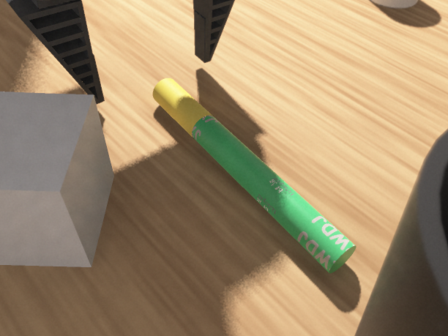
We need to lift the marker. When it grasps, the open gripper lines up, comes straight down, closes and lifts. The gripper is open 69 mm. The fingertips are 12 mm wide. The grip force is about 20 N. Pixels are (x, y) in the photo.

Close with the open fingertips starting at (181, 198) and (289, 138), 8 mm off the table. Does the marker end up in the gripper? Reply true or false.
true
